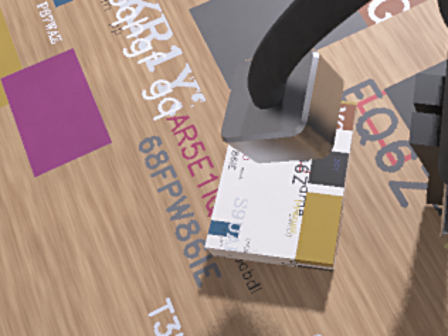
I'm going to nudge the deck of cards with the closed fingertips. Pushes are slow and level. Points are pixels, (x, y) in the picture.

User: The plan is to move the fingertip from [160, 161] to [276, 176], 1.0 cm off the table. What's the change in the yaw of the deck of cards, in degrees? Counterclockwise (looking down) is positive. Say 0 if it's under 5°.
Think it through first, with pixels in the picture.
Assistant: In the picture, it goes mostly right.
The center of mass is at [286, 177].
The push's line passes through the center of mass.
Pushing right, through the center of mass, slides it with almost no turn.
Answer: 0
